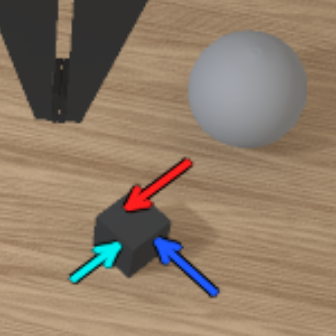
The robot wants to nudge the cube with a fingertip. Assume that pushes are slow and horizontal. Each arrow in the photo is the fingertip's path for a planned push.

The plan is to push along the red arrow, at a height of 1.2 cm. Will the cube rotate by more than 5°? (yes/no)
yes

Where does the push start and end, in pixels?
From (187, 162) to (128, 207)
